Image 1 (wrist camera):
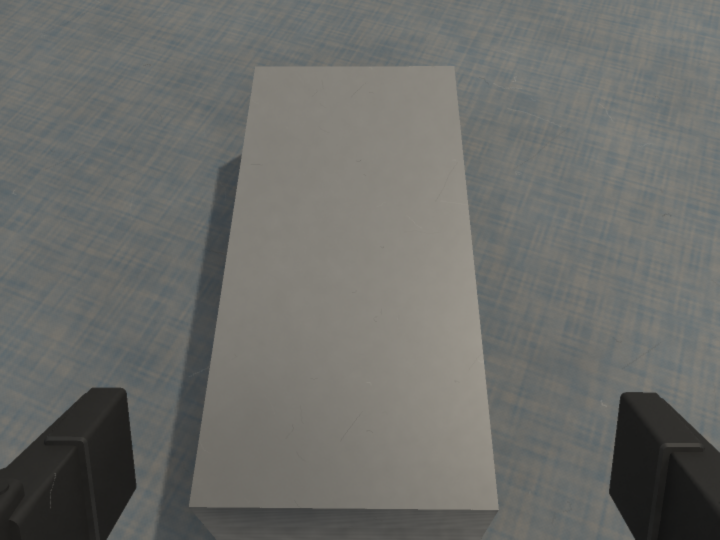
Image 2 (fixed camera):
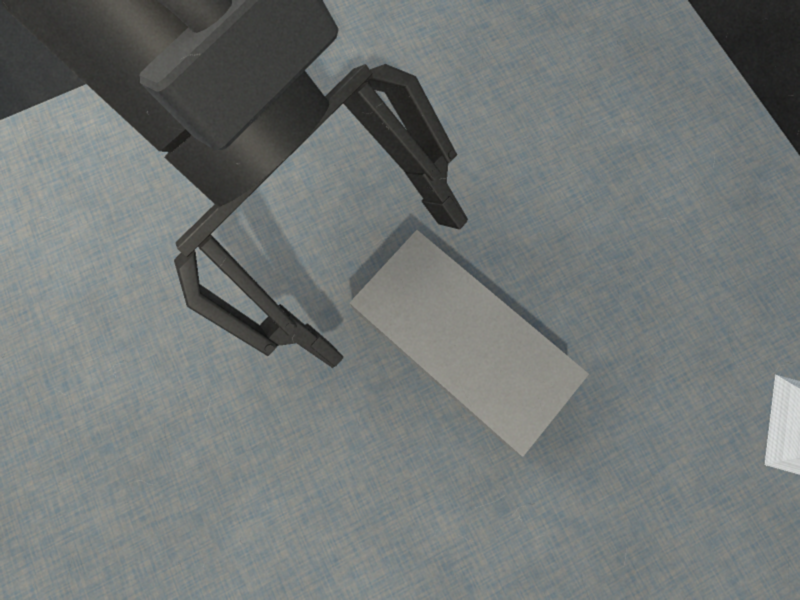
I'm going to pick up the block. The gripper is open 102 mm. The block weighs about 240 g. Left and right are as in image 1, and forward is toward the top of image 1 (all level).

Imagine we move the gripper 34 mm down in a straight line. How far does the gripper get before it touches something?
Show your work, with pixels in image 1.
Path of the gripper's tip: (371, 441) to (371, 487)
Height above the table: 31 mm to -2 mm
After 23 mm, a finger hits the table at (585, 522).
Answer: About 23 mm
